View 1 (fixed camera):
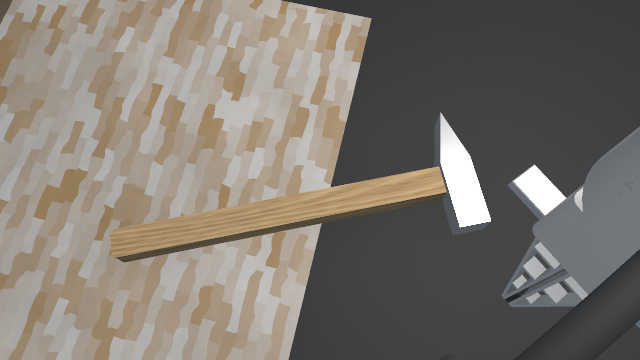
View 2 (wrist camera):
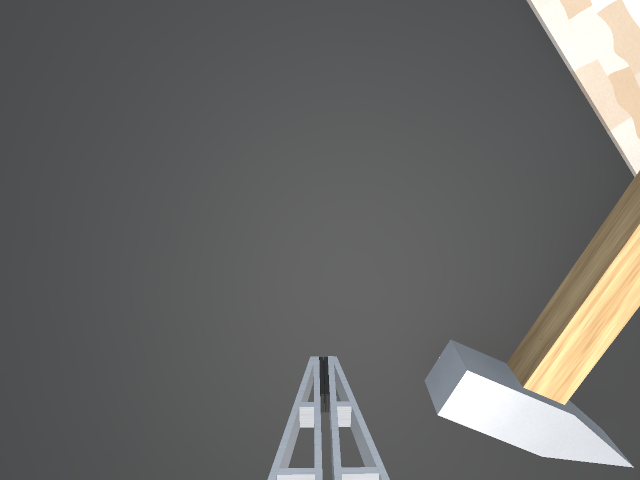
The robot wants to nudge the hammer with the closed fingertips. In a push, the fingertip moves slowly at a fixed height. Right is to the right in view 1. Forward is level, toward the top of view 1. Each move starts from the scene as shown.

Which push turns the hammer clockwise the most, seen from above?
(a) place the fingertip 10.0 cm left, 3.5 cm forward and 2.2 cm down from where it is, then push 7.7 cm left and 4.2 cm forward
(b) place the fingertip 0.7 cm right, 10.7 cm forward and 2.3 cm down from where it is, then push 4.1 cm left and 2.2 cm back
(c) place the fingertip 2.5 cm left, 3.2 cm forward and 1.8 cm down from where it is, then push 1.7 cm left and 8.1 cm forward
(a)

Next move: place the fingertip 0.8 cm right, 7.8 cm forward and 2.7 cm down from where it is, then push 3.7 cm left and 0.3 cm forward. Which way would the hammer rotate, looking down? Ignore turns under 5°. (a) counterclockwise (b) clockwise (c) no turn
c

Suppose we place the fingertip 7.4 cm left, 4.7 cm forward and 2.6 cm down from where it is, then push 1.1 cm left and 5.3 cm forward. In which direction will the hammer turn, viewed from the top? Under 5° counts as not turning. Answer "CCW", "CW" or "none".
CW

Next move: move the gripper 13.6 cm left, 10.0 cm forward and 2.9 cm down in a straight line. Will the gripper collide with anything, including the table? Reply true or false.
true
